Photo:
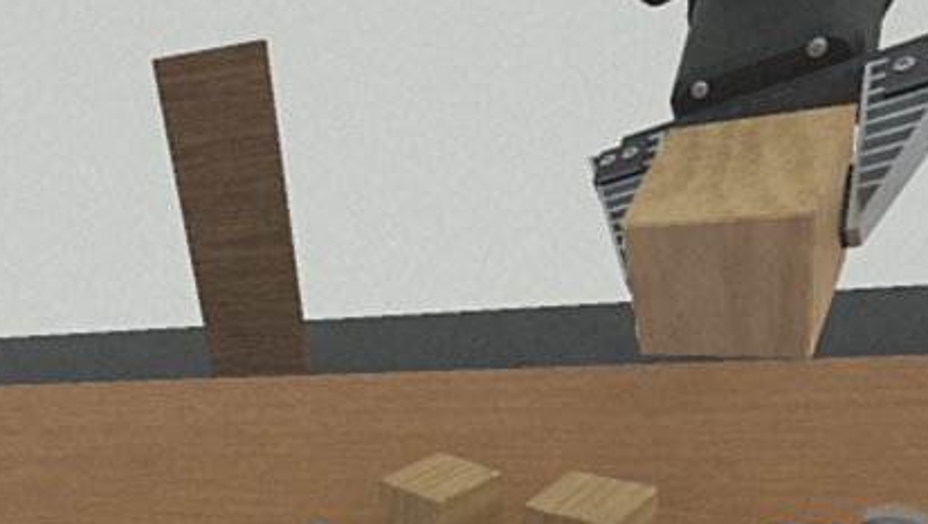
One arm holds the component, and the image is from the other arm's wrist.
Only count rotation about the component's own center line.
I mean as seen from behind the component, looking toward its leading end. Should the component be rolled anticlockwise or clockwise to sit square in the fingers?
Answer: clockwise
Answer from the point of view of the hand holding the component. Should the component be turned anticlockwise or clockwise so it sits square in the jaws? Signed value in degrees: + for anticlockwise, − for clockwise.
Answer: -9
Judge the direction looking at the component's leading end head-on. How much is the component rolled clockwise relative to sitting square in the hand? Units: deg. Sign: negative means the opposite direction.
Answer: 9
